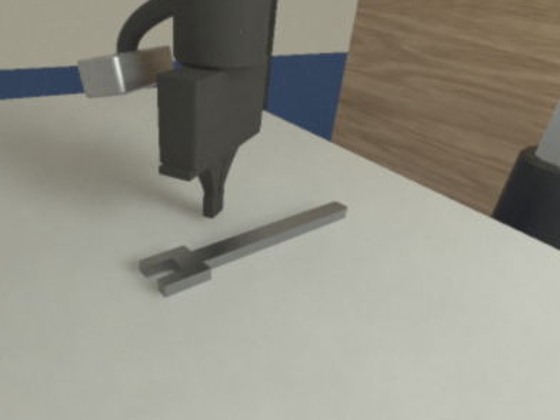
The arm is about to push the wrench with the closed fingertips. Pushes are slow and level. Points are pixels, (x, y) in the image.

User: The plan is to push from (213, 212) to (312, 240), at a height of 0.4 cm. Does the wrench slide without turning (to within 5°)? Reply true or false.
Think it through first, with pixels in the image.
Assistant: In the image, it goes mostly right.
The center of mass is at (251, 241).
The push's line passes above the center of mass.
Pushing right, above the center of mass, turns it clockwise.
Answer: false
